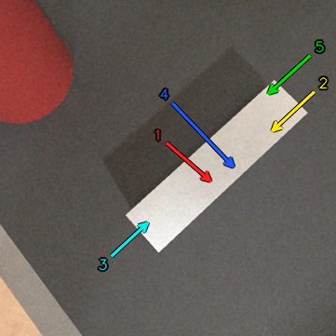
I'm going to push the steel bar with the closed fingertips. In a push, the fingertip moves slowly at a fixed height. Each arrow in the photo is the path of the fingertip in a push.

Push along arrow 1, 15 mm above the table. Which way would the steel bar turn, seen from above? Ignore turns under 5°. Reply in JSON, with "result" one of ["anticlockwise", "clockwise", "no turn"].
{"result": "anticlockwise"}
